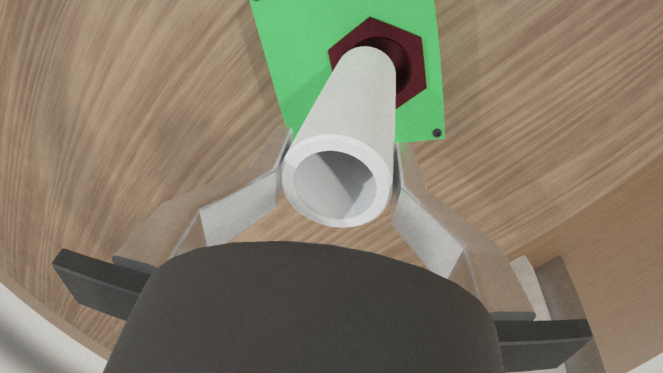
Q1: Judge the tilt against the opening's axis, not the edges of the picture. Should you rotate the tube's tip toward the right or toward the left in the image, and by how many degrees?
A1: Toward the left, 5°

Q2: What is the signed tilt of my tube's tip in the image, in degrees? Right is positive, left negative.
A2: 5°

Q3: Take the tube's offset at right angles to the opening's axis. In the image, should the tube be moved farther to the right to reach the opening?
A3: Yes

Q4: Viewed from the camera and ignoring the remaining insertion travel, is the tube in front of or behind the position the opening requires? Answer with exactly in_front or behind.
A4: behind
